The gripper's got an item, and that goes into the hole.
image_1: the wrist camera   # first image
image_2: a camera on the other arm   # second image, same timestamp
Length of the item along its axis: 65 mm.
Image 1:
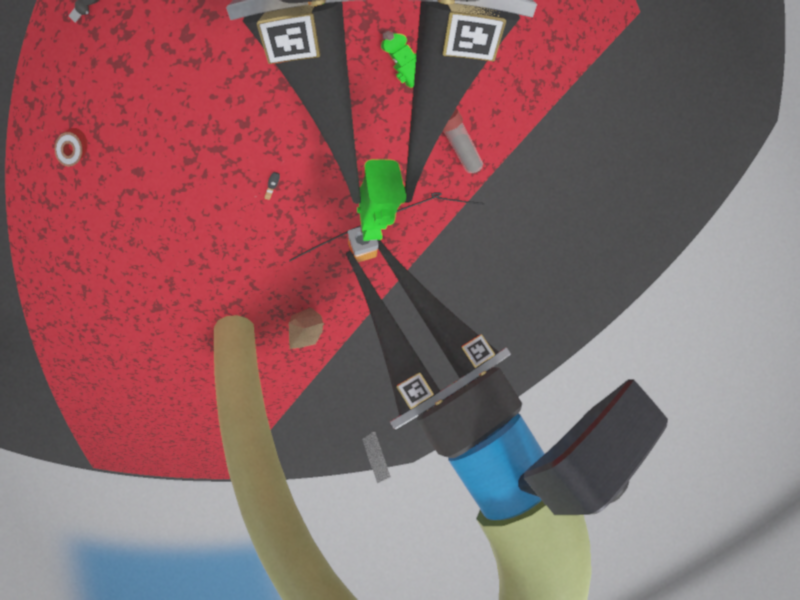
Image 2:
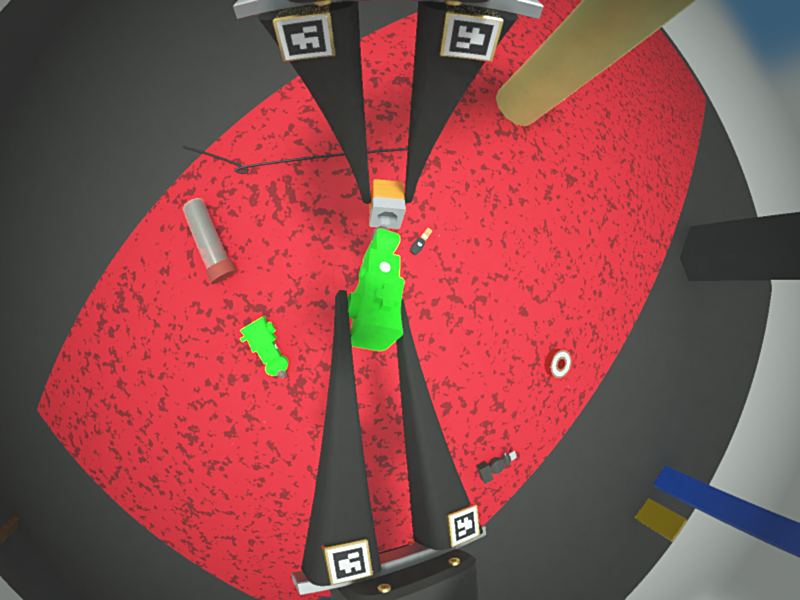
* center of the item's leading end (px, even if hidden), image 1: [367, 231]
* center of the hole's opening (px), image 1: [363, 237]
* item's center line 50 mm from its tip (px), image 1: [379, 195]
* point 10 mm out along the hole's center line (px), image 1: [363, 231]
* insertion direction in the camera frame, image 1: [-0.12, 0.25, 0.96]
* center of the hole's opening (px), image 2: [387, 218]
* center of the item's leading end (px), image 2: [382, 229]
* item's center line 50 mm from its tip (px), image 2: [376, 308]
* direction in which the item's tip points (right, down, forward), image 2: [0.04, -0.87, 0.48]
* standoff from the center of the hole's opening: 8 mm
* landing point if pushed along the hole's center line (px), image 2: [382, 217]
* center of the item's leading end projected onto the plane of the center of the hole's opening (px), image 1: [366, 236]
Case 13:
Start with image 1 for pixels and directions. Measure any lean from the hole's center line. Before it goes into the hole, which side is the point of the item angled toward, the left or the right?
It's angled toward the left.
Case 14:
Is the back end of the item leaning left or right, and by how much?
Right, 6°
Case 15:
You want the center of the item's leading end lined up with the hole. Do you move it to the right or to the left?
left
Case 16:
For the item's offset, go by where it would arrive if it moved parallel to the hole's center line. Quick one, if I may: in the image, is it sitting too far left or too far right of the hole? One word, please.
right
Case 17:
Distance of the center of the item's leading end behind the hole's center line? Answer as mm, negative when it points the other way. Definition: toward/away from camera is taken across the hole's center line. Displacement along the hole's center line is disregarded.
+1
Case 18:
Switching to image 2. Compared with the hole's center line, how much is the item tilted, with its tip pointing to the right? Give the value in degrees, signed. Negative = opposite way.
+5
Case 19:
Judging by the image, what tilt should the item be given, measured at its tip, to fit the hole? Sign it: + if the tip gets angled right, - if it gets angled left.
-5°
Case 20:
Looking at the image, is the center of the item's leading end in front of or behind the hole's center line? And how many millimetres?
0 mm
